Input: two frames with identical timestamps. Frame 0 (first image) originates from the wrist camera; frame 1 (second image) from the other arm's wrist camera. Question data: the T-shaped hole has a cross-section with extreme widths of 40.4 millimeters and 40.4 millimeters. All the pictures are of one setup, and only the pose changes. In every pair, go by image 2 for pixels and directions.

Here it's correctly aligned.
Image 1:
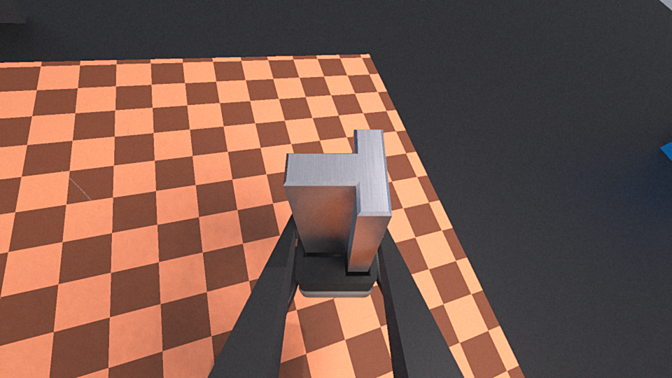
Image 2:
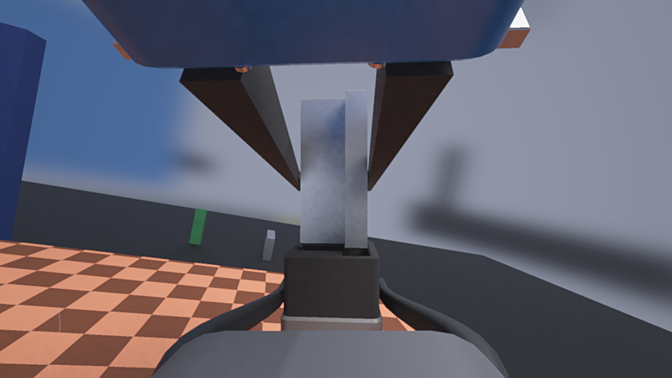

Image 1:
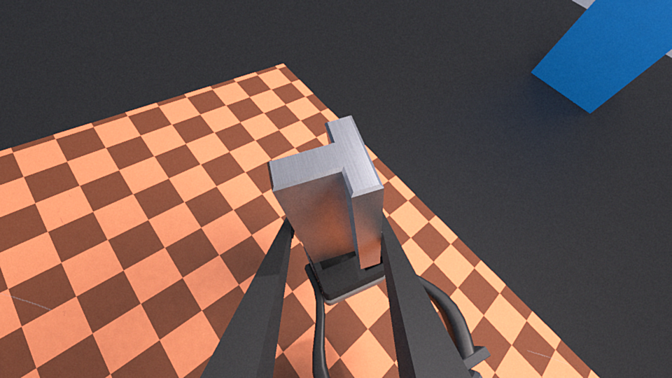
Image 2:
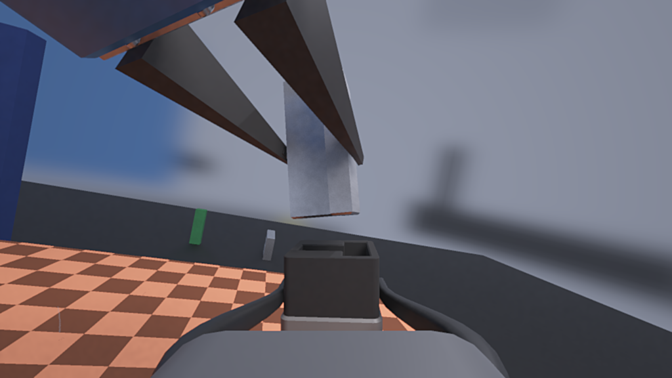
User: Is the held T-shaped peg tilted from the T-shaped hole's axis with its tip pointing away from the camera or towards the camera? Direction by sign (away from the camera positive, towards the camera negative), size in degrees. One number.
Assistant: -6

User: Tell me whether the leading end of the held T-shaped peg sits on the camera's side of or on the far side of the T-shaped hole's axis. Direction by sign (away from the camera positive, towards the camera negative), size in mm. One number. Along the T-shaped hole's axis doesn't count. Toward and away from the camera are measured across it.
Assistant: -2.3

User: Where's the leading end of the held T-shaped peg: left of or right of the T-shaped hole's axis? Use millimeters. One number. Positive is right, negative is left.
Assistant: -5.1
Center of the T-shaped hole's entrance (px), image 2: (333, 247)

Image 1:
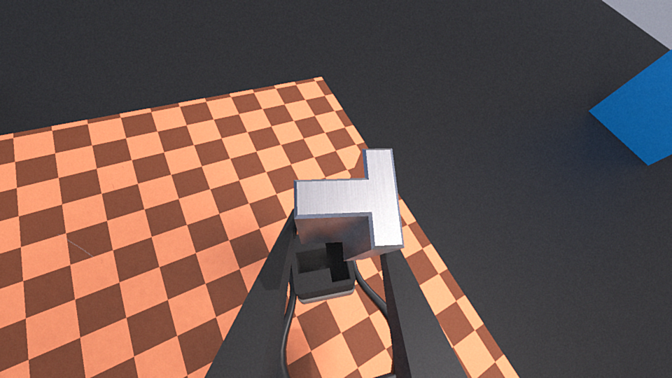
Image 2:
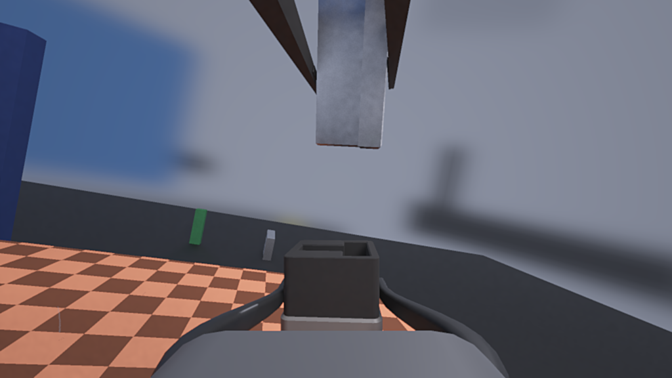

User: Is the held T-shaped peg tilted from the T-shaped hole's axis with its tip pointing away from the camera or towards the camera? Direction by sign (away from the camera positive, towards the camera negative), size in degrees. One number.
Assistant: 13

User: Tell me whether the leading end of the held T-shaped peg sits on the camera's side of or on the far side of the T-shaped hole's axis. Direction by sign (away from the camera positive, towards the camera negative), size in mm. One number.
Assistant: -0.7

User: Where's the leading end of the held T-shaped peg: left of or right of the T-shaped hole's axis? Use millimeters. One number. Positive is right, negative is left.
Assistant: 9.0
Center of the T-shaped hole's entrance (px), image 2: (333, 247)

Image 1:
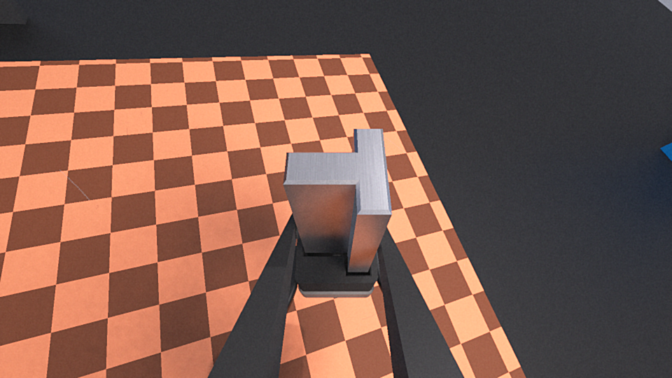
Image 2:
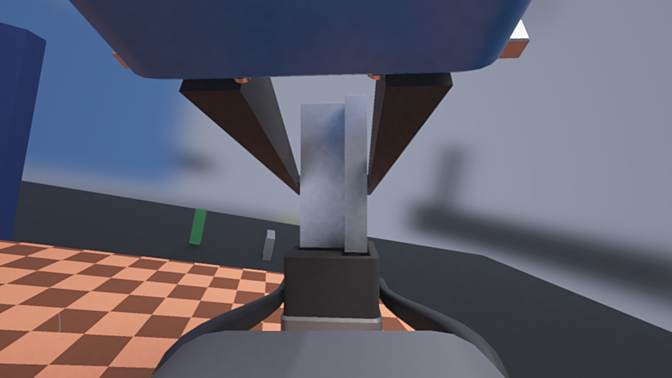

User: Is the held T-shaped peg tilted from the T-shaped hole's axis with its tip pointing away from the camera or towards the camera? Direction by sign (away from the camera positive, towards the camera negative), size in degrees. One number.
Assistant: 0

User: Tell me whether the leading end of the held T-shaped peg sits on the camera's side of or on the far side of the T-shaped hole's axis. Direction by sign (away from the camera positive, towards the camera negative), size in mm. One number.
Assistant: 0.1

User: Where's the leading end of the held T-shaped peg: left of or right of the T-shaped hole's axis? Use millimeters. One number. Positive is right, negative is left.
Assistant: -0.1
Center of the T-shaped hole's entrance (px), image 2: (333, 247)
